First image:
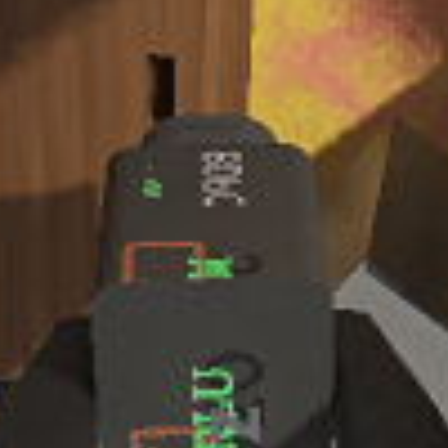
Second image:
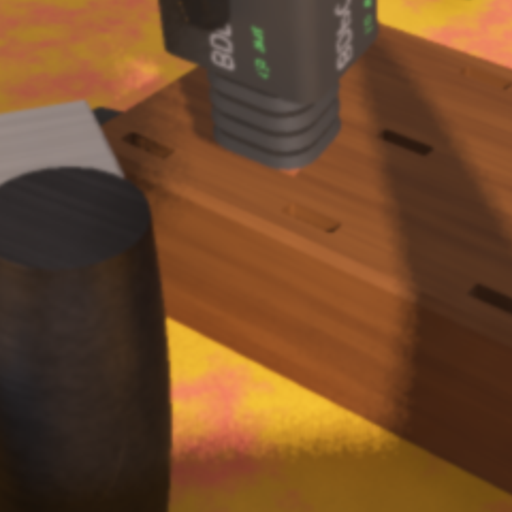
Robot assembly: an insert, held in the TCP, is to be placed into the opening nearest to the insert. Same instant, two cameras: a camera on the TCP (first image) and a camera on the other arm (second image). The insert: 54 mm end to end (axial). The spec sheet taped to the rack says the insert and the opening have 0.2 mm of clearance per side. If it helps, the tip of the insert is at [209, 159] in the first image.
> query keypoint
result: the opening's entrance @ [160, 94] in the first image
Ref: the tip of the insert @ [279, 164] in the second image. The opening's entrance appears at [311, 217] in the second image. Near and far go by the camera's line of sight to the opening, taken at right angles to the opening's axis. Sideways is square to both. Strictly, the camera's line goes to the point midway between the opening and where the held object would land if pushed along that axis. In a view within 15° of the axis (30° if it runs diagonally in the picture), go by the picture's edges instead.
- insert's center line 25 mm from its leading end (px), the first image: [211, 260]
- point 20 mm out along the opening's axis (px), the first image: [124, 166]
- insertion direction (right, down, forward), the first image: [0.15, -0.53, 0.83]
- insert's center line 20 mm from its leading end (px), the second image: [273, 70]
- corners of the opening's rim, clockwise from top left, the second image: [279, 210], [292, 201], [343, 223], [331, 233]
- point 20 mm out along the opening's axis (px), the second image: [315, 117]
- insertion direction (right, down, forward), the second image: [-0.01, 0.88, 0.48]
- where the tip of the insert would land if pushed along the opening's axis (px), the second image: [277, 242]
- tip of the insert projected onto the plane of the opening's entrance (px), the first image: [231, 104]
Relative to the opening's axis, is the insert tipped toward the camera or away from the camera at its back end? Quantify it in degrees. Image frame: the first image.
6° toward
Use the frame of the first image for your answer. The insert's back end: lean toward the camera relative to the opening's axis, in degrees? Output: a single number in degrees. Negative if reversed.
6
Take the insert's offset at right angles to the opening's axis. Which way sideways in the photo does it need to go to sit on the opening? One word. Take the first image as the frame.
left
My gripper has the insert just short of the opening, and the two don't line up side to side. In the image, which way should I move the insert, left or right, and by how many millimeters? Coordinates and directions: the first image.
Left, 8.7 mm
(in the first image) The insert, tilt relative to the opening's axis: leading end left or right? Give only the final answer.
left
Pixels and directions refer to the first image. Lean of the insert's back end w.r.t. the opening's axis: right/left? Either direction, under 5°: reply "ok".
right
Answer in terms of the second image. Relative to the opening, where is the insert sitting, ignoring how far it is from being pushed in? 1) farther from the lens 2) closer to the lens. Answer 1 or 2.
2
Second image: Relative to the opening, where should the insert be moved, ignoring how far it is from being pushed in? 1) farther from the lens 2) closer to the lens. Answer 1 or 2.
1
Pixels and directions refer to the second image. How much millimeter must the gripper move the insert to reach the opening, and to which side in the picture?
5.5 mm to the right
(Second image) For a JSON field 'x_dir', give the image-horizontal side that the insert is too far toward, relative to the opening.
left
